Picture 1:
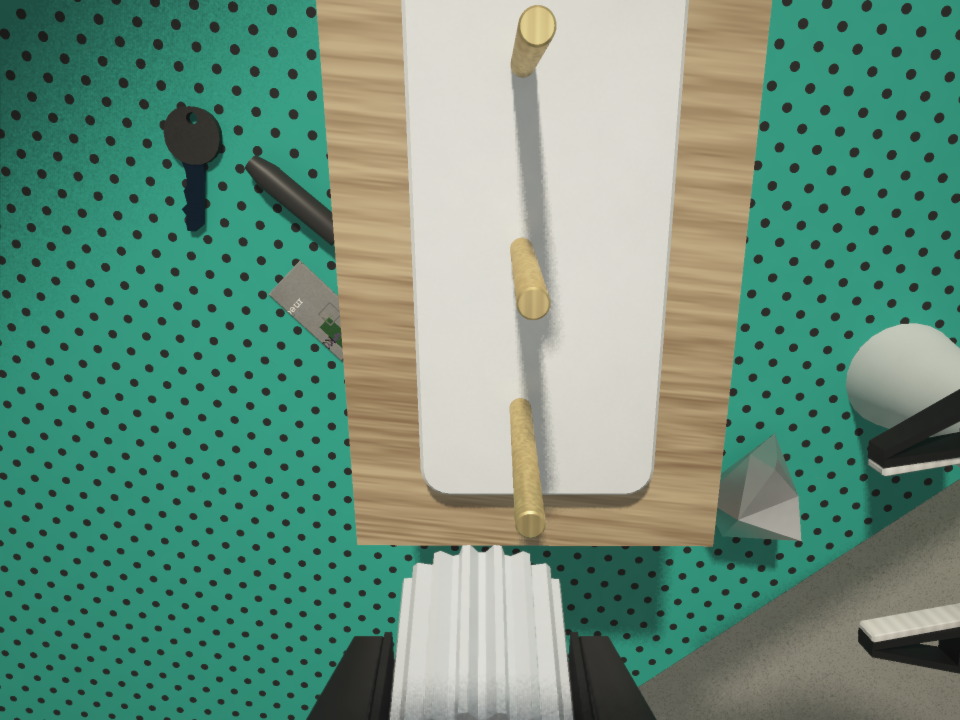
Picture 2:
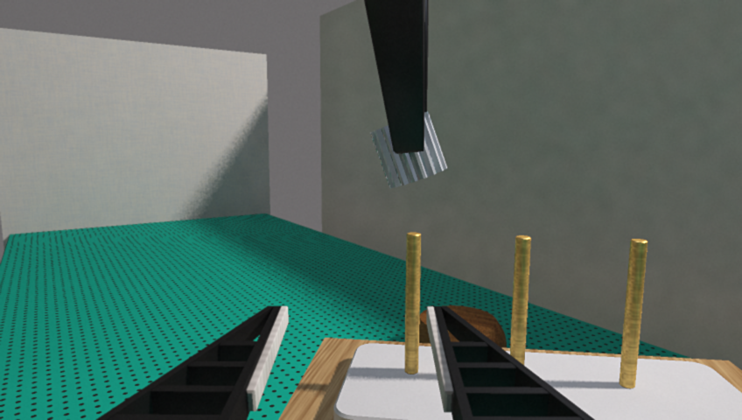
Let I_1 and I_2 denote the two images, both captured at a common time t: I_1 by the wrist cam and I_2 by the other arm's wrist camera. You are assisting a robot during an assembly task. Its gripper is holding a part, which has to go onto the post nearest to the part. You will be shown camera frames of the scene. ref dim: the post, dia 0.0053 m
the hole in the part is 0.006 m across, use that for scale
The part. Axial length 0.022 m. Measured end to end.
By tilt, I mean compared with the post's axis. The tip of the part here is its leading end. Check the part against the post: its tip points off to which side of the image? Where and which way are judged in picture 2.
Right

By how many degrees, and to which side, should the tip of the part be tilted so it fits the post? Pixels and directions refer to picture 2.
20° to the left

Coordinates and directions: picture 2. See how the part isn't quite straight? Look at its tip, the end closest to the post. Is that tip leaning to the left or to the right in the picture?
Right

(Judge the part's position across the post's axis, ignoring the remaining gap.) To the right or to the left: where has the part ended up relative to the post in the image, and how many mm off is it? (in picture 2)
To the right, 1.3 mm

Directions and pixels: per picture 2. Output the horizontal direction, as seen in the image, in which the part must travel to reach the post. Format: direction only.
left

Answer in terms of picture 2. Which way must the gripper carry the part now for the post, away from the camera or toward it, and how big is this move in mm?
Toward the camera, 7.9 mm.
